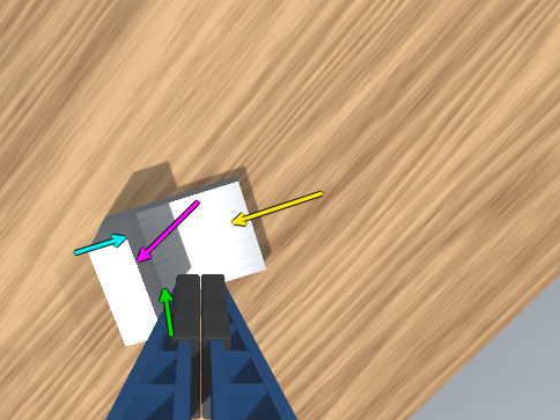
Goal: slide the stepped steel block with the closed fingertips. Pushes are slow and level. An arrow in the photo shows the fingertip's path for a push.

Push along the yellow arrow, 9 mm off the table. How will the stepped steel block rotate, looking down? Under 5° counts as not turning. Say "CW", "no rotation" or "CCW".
no rotation
